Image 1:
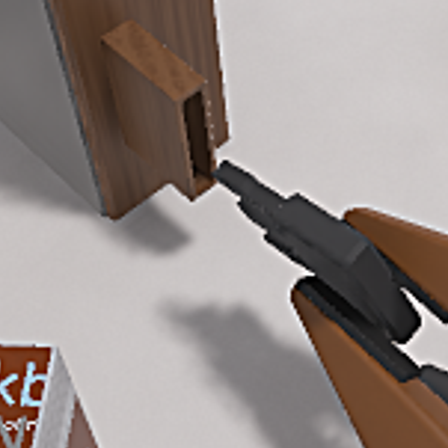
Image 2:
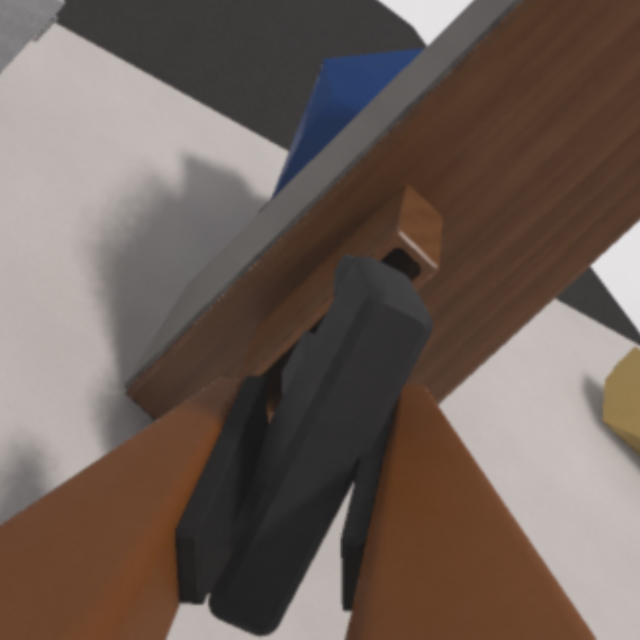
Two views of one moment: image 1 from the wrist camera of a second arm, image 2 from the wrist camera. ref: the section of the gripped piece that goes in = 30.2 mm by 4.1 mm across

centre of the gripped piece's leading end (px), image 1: (247, 203)
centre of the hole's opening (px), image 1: (198, 144)
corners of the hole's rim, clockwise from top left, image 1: (181, 102), (201, 88), (214, 182), (196, 195)
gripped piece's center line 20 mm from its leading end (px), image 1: (315, 248)
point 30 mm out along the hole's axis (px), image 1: (297, 229)
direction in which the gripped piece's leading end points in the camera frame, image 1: [-0.72, -0.46, 0.52]
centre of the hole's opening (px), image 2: (333, 331)
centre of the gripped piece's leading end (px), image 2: (307, 357)
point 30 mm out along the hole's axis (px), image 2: (304, 433)
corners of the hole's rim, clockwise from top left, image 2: (244, 391), (398, 244), (425, 269), (270, 415)
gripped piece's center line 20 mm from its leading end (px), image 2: (313, 405)
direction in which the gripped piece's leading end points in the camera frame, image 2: [-0.13, -0.06, 0.99]
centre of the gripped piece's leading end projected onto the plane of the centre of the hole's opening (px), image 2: (326, 298)
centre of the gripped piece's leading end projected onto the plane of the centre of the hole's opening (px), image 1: (182, 146)
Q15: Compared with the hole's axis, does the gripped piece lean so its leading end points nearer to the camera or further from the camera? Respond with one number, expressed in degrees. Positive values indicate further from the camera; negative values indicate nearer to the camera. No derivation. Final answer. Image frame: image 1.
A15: 12
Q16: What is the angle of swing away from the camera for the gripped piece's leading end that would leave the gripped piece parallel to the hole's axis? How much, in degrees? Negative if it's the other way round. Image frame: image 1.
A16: -12
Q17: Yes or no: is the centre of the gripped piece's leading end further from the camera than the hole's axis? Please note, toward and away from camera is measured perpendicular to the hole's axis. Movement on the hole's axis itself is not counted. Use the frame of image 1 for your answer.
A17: no
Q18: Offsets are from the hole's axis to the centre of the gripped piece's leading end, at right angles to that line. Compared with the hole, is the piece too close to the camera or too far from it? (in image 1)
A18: Too close
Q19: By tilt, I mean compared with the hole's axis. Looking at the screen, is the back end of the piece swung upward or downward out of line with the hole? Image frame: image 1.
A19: upward
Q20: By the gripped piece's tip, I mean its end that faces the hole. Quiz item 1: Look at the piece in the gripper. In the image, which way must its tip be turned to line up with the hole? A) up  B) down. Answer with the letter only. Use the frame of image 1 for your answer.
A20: A
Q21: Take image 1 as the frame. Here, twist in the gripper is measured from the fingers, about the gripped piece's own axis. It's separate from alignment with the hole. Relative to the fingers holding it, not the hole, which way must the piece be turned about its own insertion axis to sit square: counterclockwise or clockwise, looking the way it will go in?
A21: Counterclockwise
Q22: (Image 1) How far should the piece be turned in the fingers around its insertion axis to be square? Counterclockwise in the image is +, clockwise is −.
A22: 27°
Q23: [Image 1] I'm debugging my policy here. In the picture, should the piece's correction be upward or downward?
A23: Upward
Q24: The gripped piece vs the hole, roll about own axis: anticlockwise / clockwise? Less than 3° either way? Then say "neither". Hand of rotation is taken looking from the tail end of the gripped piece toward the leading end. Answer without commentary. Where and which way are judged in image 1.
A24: anticlockwise
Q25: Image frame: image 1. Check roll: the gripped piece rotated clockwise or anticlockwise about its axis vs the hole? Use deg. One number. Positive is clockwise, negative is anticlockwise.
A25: -16
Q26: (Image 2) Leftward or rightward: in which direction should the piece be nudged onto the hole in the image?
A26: Rightward
